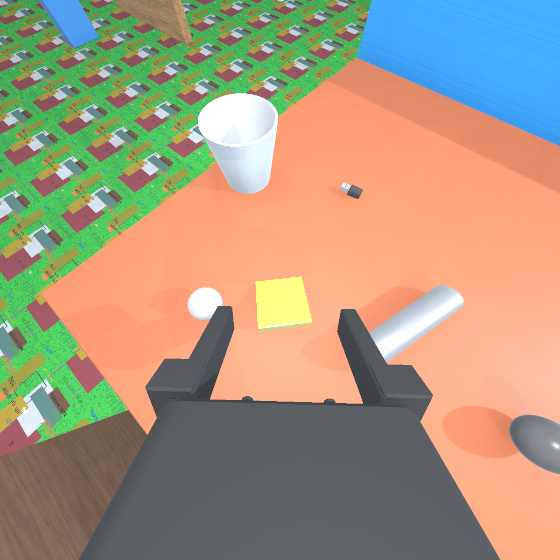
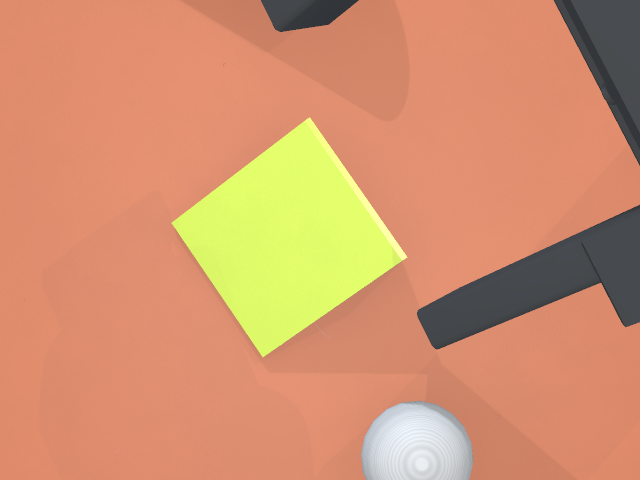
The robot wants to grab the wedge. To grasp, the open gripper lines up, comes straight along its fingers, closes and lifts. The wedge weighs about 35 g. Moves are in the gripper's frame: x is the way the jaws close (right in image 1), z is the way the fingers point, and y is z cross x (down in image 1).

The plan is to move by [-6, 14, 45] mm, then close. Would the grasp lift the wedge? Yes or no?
No

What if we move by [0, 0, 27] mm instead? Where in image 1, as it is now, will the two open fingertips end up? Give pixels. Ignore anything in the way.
[240, 300] and [331, 302]

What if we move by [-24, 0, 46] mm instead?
[220, 290] and [303, 292]
